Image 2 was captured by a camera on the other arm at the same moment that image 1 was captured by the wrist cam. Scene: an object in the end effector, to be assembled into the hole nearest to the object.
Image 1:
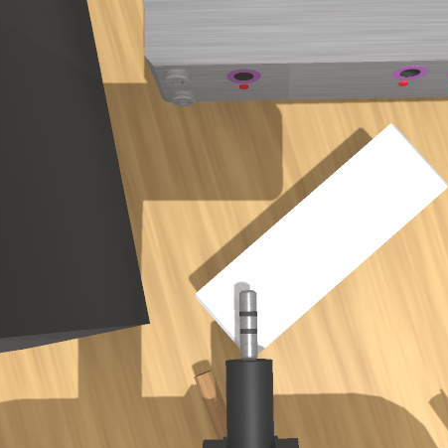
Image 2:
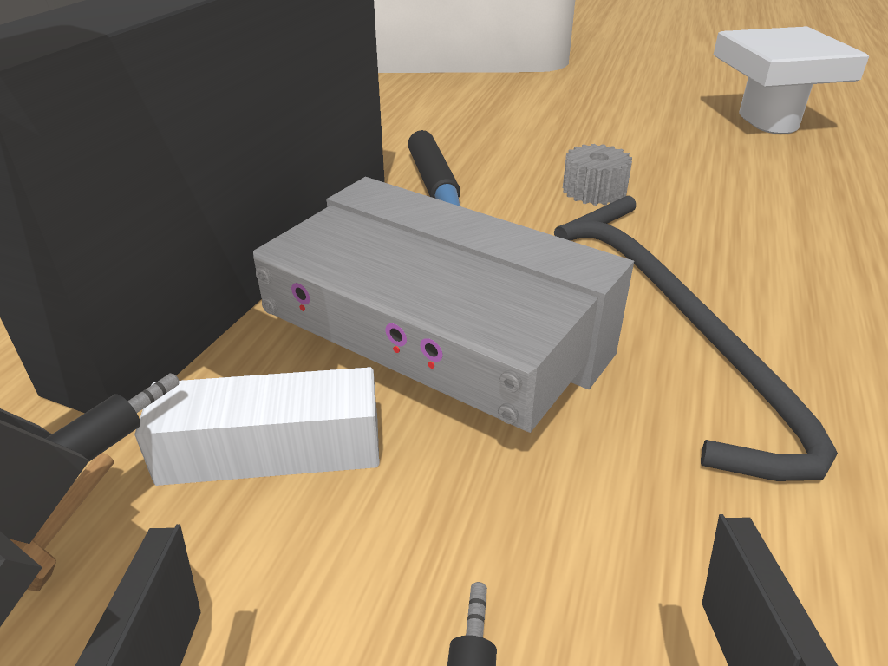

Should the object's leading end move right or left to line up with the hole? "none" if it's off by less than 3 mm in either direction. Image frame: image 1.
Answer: none
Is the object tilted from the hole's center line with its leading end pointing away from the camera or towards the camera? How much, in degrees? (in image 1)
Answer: Away, 1°
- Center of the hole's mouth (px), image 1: (243, 76)
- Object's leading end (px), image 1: (247, 290)
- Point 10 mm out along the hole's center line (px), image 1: (244, 124)
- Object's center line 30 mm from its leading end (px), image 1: (250, 441)
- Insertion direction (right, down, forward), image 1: [-0.02, -1.00, 0.05]
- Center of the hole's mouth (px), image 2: (300, 293)
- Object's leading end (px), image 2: (175, 378)
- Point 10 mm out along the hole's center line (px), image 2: (275, 310)
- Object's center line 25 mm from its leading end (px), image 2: (84, 439)
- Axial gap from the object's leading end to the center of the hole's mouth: 44.3 mm
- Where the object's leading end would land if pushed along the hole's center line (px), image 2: (300, 293)
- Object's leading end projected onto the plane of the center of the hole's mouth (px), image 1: (243, 75)
